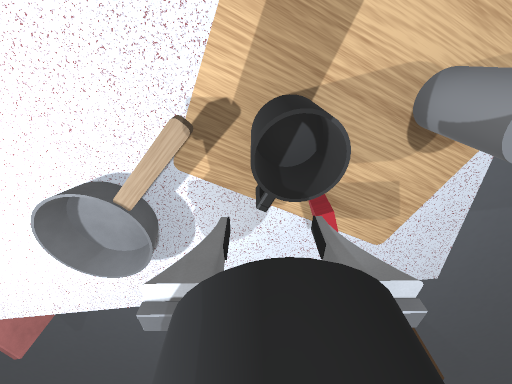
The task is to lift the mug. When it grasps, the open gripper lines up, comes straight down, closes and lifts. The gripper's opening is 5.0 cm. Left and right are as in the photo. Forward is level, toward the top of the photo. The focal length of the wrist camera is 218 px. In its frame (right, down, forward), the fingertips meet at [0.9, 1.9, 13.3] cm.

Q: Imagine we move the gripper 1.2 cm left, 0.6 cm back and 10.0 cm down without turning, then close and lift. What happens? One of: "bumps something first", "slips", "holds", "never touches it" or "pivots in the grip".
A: holds

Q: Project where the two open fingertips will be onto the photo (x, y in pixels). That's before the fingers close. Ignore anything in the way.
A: [227, 164] and [276, 164]

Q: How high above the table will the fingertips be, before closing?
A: 4.3 cm
